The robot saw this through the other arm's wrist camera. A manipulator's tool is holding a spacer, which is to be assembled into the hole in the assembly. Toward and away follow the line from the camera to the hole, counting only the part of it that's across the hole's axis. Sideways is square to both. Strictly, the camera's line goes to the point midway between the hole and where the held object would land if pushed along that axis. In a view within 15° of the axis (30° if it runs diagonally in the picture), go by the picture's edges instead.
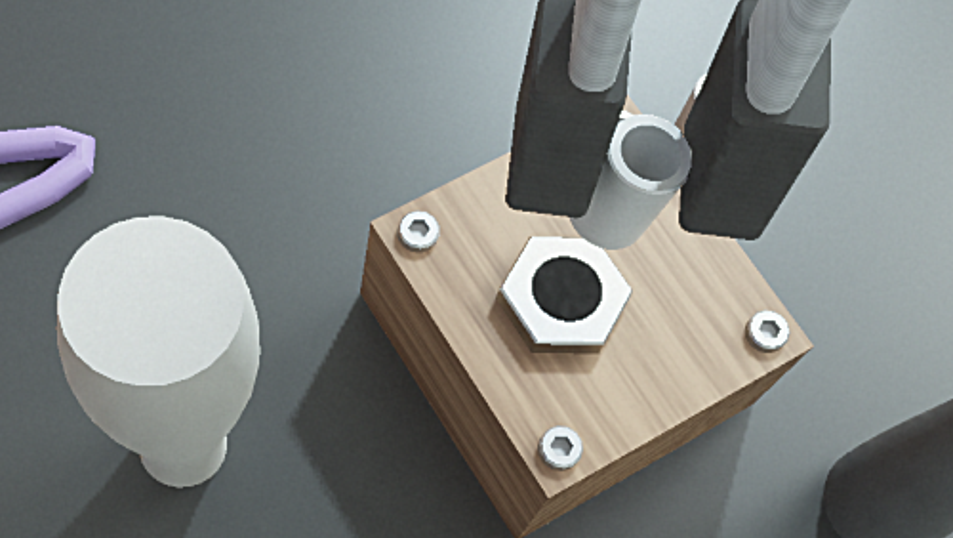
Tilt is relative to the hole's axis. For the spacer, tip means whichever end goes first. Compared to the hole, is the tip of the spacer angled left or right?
Left.
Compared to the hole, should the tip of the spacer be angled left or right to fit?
Right.
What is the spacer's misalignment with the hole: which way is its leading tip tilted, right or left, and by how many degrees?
Left, 5 degrees
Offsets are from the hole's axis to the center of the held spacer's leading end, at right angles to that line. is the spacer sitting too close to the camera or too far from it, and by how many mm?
too close to the camera, 3.5 mm
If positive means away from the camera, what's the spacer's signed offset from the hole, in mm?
-3.5 mm
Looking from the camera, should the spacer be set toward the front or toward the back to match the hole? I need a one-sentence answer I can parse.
It should be set toward the back.
